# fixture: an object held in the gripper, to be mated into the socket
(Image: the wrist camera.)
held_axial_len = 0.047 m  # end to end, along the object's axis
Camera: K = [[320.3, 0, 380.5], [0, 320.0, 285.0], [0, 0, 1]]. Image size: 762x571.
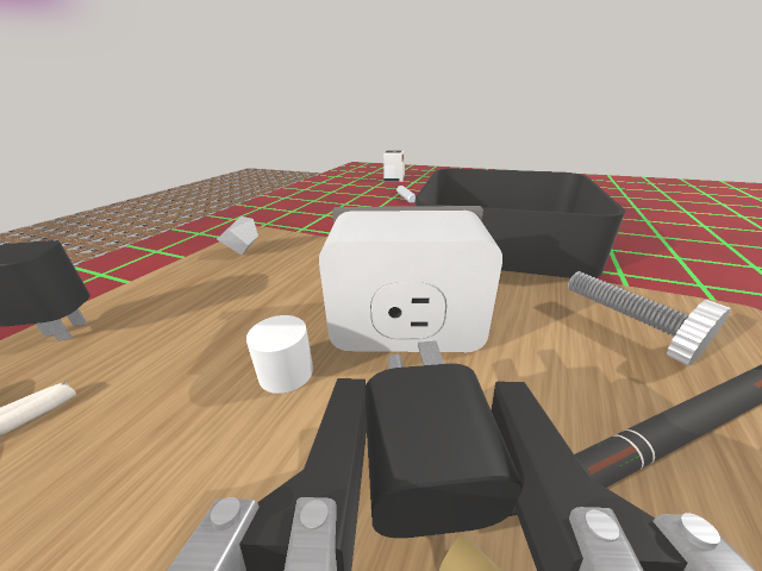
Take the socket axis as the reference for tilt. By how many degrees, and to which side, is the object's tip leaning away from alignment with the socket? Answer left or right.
7 degrees, left
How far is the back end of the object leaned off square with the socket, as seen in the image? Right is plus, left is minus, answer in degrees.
7°
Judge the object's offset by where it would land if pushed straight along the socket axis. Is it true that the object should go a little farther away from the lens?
Yes
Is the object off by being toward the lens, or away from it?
Toward the lens, 4.6 mm.
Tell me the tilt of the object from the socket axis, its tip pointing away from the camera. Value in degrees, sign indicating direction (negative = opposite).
-4
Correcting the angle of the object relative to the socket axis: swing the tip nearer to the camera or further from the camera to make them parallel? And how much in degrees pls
further, 4°
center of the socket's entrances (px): x=408, y=312
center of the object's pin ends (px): x=411, y=356
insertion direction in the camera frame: [0.04, -0.51, 0.86]
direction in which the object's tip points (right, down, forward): [-0.09, -0.56, 0.82]
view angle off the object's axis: 48°
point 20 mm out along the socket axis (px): x=410, y=342
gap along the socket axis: 32.7 mm
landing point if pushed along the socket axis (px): x=408, y=304
